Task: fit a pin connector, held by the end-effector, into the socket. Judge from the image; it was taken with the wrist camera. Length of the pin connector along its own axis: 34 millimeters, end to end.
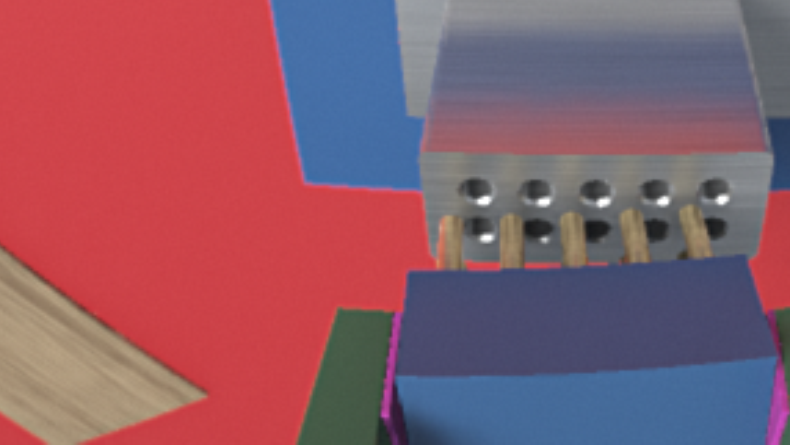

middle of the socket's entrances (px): (595, 212)
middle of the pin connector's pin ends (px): (572, 243)
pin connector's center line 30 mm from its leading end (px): (587, 401)
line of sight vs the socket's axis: 48°
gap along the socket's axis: 3.3 mm
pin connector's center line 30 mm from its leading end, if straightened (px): (571, 426)
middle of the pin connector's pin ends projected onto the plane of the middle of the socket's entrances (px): (572, 225)
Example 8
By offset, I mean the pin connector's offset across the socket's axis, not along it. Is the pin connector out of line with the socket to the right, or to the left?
left
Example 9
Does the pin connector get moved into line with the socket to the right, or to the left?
right
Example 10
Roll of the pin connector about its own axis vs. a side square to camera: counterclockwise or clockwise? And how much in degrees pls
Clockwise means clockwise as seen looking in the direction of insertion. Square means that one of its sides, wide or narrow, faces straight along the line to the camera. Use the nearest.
clockwise, 3°
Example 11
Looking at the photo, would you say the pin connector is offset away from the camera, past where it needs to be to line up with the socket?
Yes
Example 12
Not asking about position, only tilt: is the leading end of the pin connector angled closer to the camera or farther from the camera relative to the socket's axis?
farther
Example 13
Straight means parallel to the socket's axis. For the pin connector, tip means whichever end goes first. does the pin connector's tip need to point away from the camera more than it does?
no
